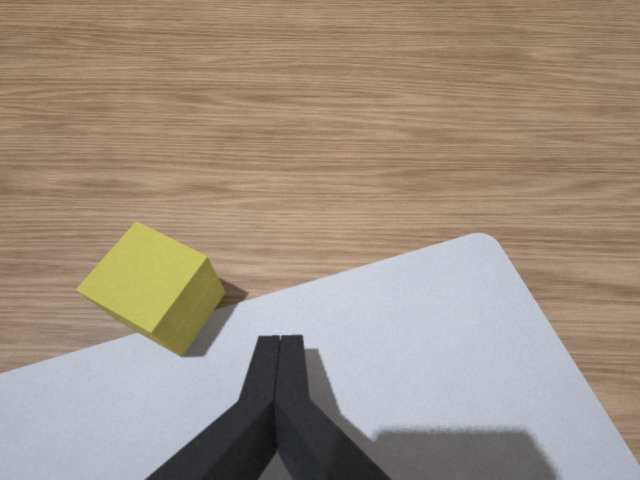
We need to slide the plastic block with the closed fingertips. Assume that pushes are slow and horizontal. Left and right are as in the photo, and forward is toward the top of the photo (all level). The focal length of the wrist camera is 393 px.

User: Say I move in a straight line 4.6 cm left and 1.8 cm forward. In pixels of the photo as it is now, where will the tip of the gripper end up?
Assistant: [155, 308]

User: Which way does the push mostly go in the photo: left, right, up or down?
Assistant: left

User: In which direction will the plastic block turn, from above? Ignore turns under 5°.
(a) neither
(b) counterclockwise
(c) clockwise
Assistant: c

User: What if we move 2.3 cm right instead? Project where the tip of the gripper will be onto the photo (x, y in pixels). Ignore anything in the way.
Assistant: [347, 359]

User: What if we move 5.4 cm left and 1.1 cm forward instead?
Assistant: [130, 326]
